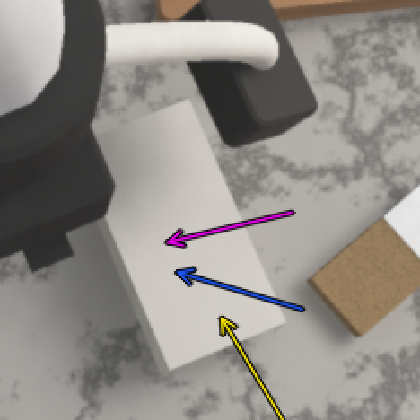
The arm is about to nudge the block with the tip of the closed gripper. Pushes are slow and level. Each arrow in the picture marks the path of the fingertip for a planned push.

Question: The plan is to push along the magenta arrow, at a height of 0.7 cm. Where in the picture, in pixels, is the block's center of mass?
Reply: (174, 239)

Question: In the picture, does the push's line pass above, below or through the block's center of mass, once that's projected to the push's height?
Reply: Through it

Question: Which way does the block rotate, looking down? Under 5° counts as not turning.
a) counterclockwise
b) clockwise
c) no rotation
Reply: c
